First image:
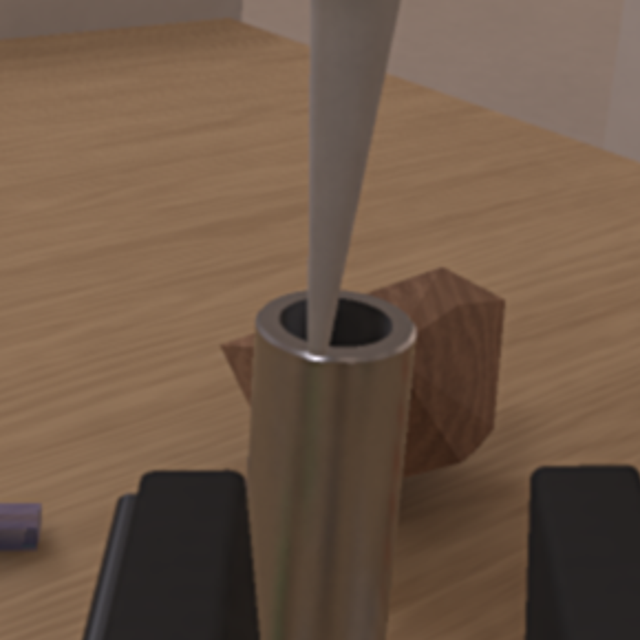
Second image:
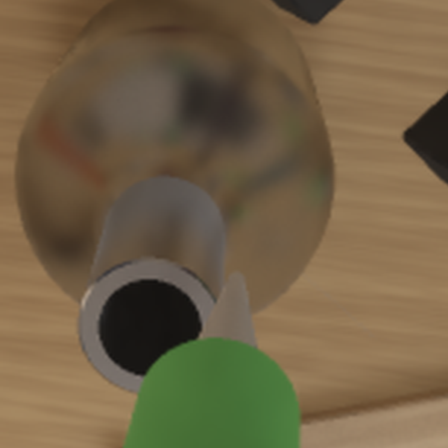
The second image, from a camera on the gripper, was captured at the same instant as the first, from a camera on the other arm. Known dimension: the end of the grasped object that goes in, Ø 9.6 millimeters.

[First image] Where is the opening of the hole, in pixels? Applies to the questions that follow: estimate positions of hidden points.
(336, 321)

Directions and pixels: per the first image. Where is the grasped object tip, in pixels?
(317, 353)

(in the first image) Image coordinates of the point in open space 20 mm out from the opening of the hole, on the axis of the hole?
(349, 150)

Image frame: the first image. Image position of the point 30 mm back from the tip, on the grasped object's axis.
(348, 64)

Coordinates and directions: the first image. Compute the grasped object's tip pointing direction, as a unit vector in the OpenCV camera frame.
[-0.09, 0.96, 0.28]

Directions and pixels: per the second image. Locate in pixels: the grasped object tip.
(236, 279)

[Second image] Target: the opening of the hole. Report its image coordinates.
(149, 328)

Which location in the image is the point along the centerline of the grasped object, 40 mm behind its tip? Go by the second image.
(219, 401)

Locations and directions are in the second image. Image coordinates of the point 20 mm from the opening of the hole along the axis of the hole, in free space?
(140, 387)

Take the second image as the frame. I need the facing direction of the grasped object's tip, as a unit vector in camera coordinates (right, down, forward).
[0.16, -0.21, 0.96]

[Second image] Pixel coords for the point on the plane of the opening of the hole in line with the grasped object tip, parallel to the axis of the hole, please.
(236, 273)

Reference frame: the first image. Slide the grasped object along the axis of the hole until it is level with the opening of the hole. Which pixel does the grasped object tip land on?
(315, 373)

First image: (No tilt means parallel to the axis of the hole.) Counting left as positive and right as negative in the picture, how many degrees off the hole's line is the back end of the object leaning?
-1.8°

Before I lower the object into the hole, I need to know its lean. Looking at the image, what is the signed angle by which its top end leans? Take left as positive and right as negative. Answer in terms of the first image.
-1.8°

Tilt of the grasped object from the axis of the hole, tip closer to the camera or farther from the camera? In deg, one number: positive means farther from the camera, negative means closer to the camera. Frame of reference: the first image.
-1.8

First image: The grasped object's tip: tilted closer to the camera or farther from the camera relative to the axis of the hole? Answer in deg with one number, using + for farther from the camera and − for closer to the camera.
-1.8

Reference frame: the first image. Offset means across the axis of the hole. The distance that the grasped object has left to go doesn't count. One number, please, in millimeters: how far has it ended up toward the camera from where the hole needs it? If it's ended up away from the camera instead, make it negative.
+12.6 mm

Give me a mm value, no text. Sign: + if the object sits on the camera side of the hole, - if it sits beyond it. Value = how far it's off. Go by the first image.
12.6

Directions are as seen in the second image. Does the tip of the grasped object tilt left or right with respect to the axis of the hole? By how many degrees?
right, 2.5°

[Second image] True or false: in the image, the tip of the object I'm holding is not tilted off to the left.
True

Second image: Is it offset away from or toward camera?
Toward
